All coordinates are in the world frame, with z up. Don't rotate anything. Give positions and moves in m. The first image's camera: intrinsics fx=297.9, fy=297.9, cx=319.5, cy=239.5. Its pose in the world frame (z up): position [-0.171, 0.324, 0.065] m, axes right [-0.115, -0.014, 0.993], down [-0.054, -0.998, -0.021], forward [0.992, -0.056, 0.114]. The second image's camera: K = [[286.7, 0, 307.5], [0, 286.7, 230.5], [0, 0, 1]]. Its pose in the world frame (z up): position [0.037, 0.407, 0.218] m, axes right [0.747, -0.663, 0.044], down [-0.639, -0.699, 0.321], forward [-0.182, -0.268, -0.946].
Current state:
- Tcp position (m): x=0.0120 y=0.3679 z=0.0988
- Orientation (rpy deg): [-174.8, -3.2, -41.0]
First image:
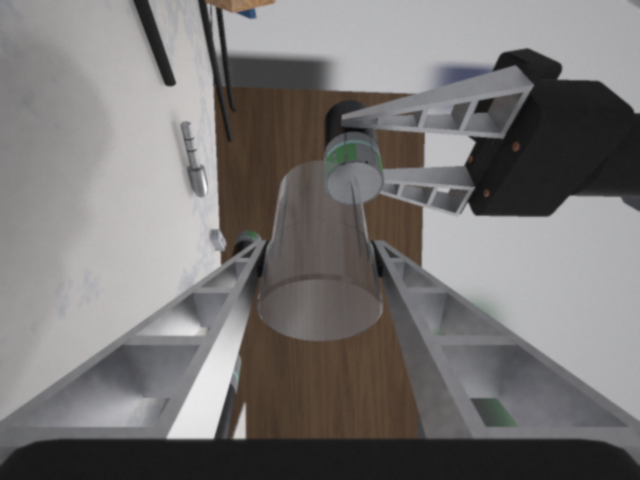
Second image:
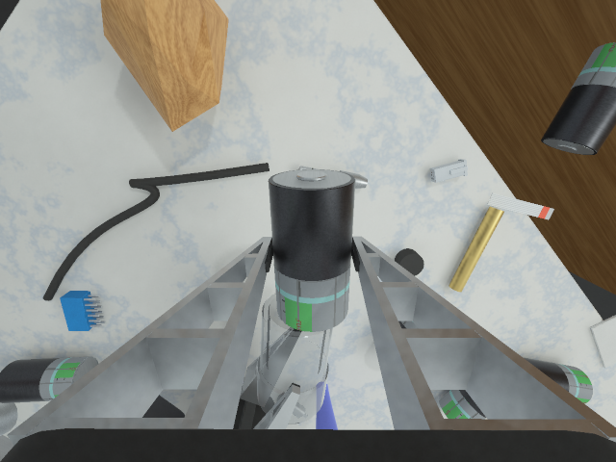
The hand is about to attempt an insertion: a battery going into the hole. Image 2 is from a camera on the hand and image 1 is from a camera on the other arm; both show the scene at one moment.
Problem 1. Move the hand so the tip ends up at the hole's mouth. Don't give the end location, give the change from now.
x=-0.0150 y=-0.0074 z=-0.0209

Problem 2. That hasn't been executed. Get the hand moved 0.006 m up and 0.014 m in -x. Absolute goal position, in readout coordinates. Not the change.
x=-0.0020 y=0.3679 z=0.1048
